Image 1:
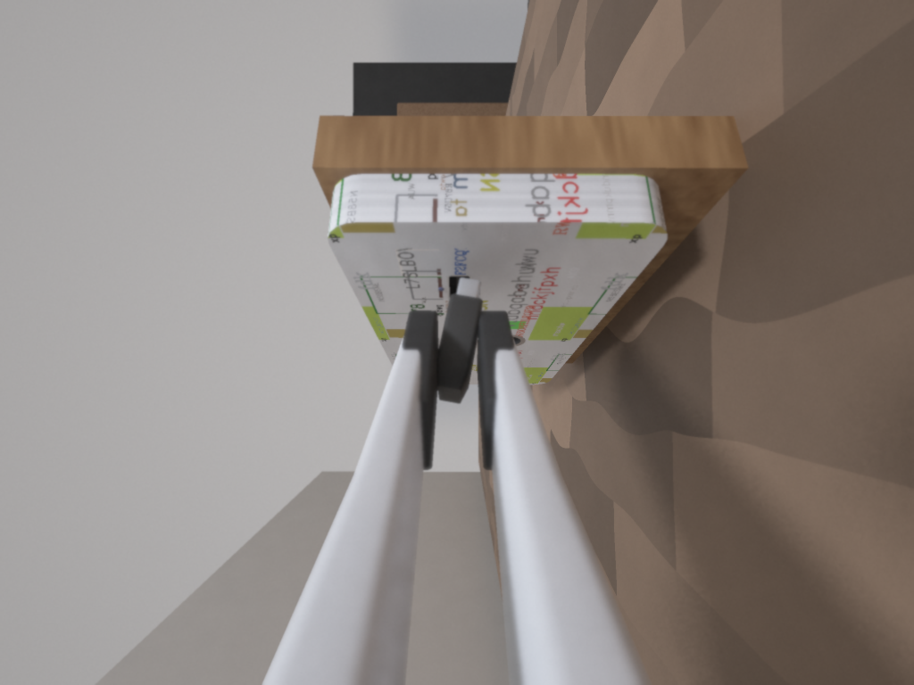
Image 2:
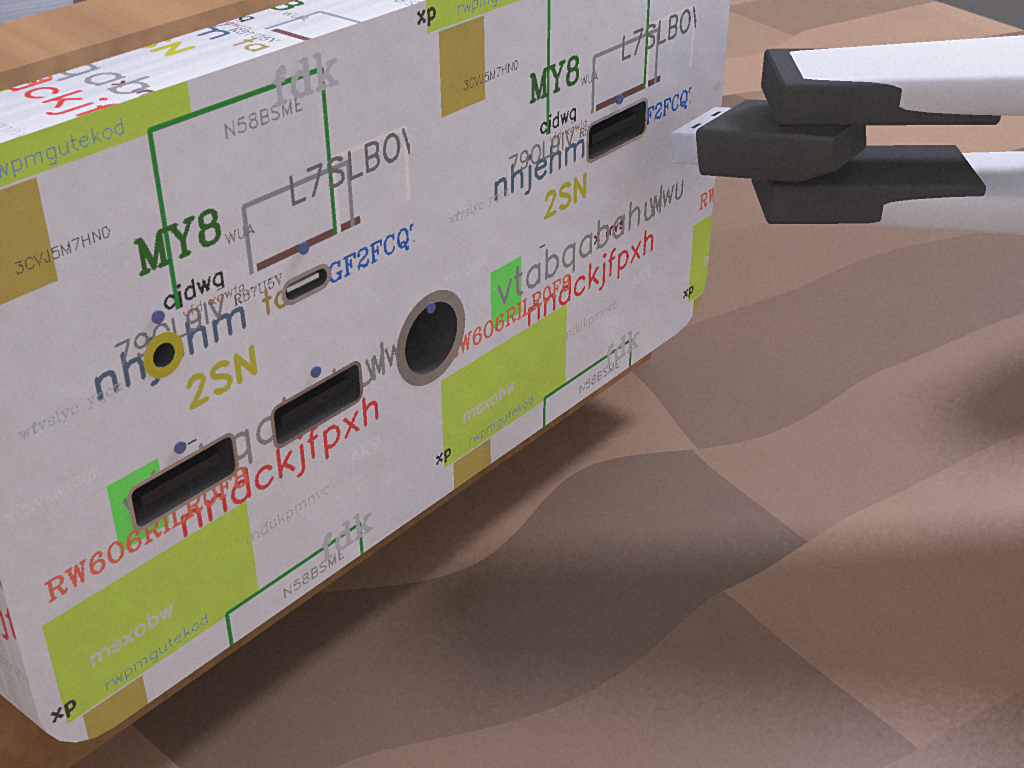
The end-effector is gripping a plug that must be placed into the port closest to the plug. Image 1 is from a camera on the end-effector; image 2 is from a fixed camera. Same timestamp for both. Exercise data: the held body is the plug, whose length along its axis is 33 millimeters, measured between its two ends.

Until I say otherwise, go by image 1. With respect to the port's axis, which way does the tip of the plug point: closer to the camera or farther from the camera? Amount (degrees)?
3.6 degrees farther

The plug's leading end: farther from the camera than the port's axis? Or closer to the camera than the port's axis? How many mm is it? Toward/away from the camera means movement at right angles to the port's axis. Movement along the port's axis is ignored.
14.1 mm closer

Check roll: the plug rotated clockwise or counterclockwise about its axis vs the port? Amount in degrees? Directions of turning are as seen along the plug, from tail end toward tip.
0.0 degrees
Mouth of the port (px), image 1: [459, 288]
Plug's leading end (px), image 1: [469, 294]
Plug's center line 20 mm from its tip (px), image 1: [457, 352]
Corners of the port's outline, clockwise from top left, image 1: [448, 275], [470, 275], [468, 300], [449, 300]
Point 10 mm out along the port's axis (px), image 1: [459, 315]
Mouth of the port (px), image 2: [617, 129]
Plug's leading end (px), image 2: [694, 134]
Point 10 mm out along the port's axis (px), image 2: [659, 142]
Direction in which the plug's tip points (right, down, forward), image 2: [-0.79, -0.16, 0.59]
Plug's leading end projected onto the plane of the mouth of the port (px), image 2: [657, 124]
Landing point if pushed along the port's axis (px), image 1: [469, 268]

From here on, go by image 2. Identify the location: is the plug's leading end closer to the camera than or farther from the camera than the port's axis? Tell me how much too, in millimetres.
14.2 mm farther
